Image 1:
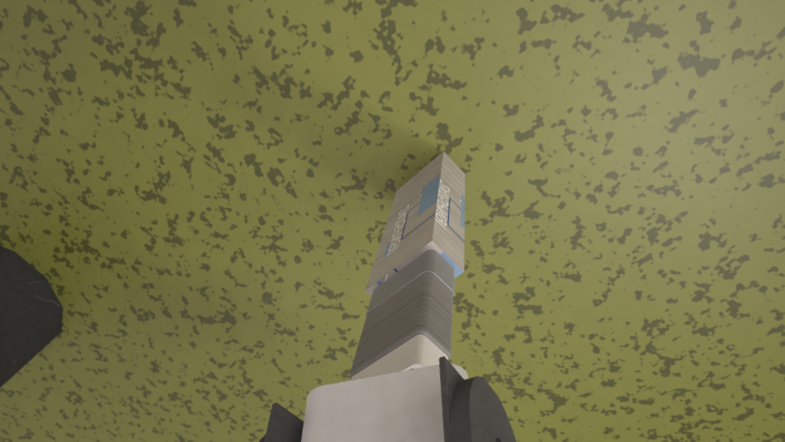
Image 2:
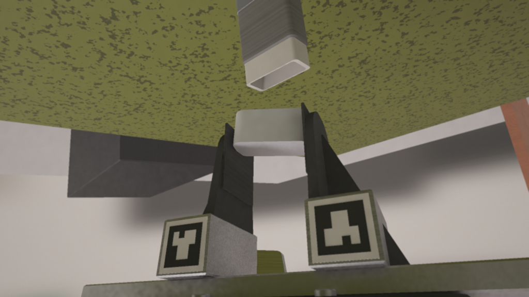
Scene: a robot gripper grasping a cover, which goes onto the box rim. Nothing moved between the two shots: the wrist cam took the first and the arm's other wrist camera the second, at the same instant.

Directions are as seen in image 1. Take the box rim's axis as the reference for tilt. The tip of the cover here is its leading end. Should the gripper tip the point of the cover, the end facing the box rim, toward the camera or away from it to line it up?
Away from it
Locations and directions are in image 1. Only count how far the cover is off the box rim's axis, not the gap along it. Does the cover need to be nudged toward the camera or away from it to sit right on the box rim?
Away from it
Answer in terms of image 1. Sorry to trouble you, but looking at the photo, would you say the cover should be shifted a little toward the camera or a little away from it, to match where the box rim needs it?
away
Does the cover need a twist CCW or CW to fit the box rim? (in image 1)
It needs a 31° twist CCW.
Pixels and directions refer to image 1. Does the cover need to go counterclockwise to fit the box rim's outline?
Yes
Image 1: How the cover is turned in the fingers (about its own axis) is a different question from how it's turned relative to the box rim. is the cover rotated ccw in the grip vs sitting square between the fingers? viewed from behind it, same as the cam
no
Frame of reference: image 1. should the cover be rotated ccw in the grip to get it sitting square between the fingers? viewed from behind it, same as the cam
yes
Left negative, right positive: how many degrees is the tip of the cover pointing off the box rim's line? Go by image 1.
-10°
